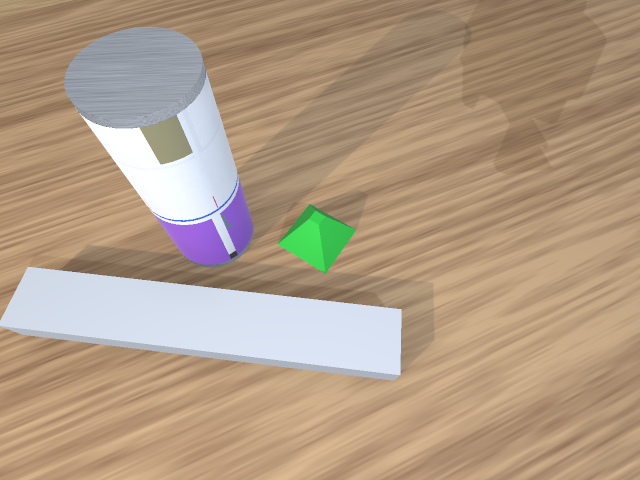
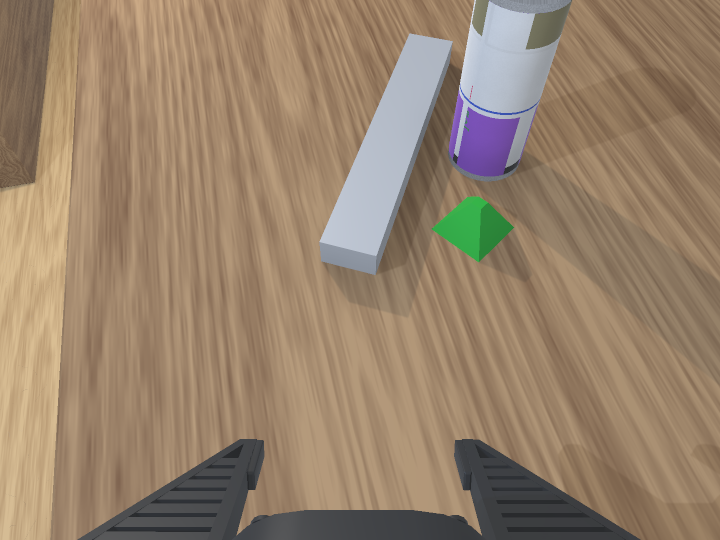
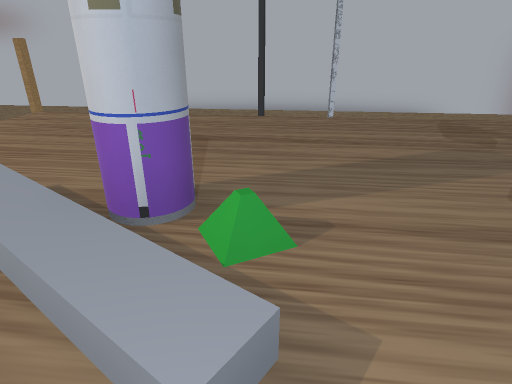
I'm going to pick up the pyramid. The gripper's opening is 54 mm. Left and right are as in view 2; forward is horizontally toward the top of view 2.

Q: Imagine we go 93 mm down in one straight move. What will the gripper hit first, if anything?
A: Nothing
